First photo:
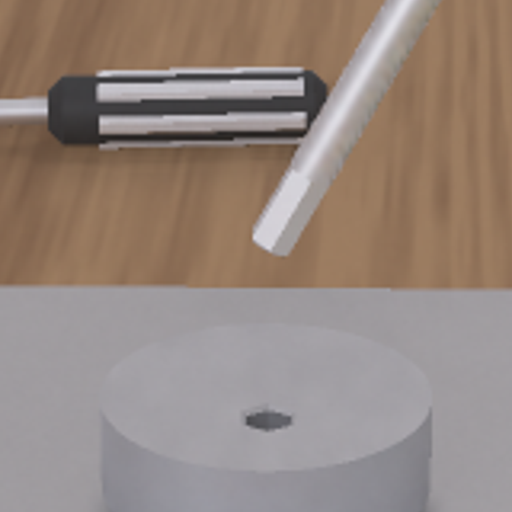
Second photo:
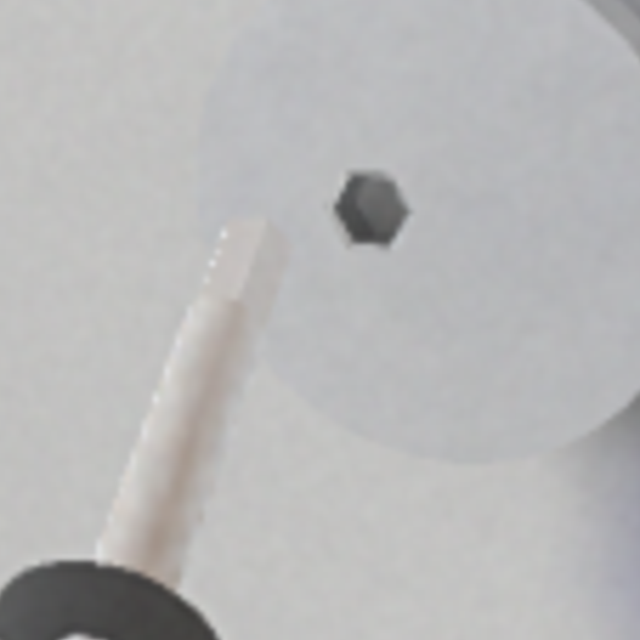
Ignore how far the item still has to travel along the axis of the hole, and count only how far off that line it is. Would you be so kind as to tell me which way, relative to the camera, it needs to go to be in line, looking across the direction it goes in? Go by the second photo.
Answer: Toward the camera

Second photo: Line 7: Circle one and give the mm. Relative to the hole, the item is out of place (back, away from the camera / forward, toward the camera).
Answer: Back, away from the camera, 1.1 mm

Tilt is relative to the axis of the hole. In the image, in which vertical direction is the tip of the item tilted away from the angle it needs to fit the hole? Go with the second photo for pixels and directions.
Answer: Up

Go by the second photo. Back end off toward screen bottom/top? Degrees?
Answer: Toward screen bottom, 27.7°
